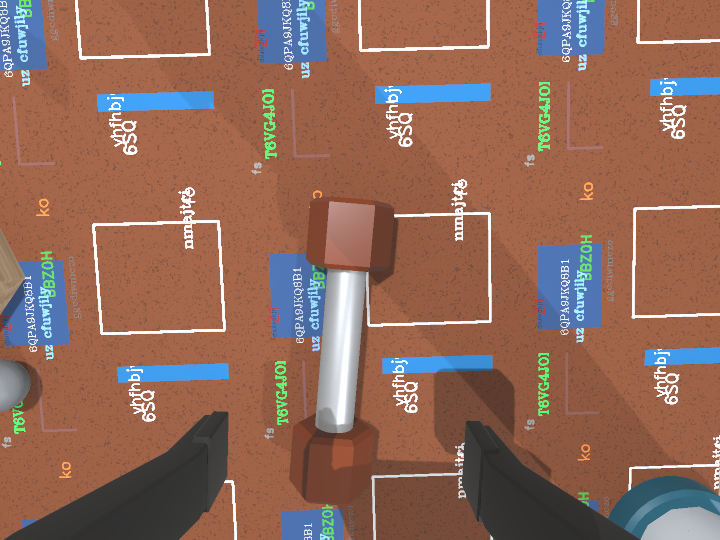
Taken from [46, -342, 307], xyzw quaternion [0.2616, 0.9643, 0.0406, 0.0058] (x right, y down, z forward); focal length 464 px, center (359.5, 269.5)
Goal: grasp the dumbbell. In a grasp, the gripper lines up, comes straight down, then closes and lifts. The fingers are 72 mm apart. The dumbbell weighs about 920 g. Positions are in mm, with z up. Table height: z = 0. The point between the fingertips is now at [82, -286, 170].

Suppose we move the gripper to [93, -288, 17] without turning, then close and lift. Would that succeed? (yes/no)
yes
